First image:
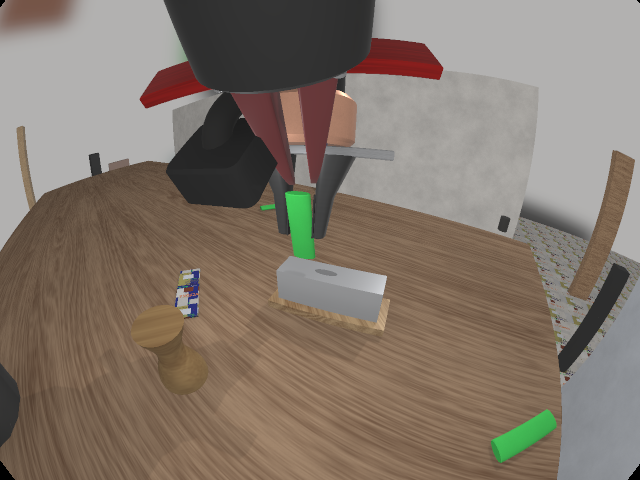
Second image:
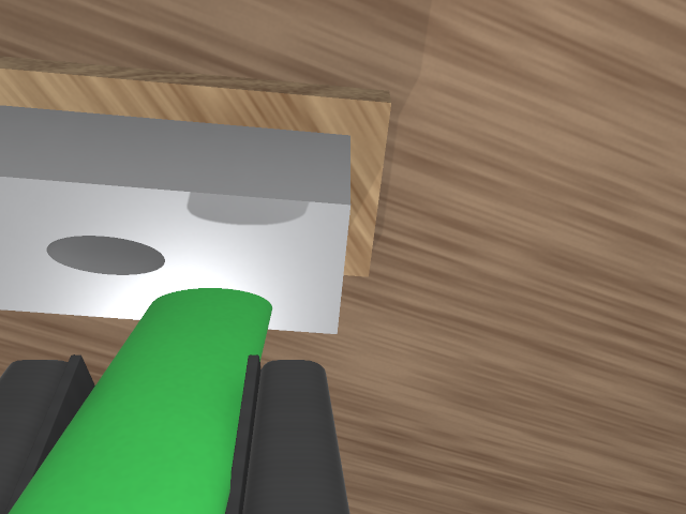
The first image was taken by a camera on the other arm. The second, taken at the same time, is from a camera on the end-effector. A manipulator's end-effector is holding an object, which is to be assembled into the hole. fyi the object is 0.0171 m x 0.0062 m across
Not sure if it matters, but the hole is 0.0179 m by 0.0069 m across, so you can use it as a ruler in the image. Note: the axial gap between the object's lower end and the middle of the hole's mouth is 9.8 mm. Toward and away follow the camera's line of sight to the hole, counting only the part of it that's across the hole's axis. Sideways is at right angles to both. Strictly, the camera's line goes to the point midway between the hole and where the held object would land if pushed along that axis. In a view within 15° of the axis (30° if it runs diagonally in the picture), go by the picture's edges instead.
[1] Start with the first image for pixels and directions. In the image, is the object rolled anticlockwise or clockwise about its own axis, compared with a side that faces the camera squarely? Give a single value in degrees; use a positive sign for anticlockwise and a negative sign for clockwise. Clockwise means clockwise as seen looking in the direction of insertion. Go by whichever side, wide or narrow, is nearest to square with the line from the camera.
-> -22

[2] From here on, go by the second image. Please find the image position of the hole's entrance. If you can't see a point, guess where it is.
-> [106, 255]

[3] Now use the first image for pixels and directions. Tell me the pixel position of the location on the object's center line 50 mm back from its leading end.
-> [298, 198]

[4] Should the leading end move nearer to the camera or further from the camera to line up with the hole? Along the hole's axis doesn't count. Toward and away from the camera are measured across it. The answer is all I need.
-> nearer

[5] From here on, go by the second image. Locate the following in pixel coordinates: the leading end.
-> [211, 306]

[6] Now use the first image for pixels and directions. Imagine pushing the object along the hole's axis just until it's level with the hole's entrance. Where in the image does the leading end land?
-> [304, 267]

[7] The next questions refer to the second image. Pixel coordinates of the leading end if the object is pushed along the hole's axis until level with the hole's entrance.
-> [224, 268]

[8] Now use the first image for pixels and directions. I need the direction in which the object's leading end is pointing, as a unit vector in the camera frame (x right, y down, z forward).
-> [0.04, 0.80, 0.60]

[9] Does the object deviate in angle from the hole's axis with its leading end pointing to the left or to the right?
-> right

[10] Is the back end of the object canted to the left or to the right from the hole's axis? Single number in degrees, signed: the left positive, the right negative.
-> +4

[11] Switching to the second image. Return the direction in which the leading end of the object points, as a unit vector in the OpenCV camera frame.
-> [-0.01, -0.35, 0.94]

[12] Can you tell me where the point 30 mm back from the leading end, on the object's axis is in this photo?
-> [150, 442]

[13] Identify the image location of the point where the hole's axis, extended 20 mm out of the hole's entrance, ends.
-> [51, 341]

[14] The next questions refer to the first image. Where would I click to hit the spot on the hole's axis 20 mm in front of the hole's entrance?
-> [327, 249]

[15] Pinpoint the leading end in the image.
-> [304, 256]

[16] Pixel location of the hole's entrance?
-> [326, 272]

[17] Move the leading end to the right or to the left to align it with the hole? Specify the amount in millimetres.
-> right, 16.5 mm

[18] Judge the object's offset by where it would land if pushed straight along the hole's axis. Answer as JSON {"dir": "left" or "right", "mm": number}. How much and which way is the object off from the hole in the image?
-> {"dir": "left", "mm": 16.5}

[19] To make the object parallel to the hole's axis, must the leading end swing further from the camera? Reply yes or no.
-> no

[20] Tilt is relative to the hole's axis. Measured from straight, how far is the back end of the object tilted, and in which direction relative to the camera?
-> 11°, toward the camera

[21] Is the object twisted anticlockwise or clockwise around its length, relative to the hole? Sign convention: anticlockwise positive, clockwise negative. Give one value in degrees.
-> +5

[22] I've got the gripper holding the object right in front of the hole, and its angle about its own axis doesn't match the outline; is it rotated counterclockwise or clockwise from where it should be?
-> It's rotated 5° counterclockwise from where it should be.

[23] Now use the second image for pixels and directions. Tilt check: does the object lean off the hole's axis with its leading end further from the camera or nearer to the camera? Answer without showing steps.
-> further

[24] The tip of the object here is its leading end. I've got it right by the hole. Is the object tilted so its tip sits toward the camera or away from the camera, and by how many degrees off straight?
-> Tip away from the camera, 11°
